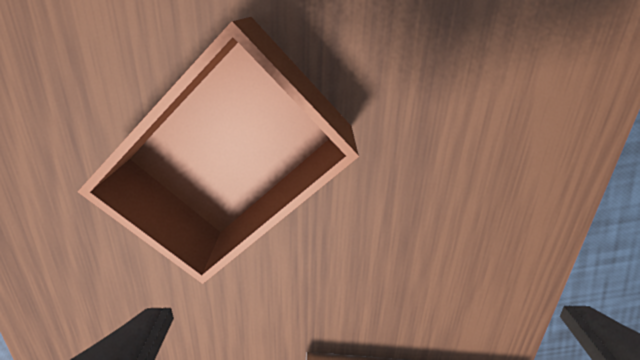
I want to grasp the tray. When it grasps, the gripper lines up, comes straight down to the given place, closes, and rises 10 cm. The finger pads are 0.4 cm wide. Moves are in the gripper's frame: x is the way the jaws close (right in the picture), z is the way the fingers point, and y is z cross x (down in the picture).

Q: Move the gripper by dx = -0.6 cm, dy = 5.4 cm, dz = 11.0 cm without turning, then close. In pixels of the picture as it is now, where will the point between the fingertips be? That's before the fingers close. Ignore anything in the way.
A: (332, 239)

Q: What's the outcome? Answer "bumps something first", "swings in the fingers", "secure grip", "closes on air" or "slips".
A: bumps something first

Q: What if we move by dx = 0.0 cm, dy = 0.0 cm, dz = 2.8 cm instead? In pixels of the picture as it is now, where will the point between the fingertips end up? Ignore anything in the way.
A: (357, 248)

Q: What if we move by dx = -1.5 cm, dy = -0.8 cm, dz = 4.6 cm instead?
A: (312, 202)
